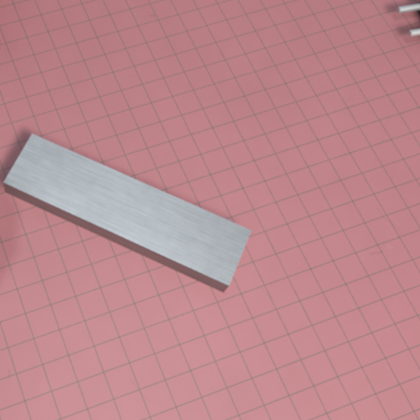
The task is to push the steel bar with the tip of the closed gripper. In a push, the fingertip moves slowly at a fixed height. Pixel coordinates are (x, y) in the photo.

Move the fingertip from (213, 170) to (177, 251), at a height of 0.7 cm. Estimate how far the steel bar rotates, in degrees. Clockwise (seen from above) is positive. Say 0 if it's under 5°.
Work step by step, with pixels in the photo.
In the photo, it goes mostly down.
The center of mass is at (124, 210).
The push's line passes right of the center of mass.
Pushing down, right of the center of mass, turns it clockwise.
Answer: 24
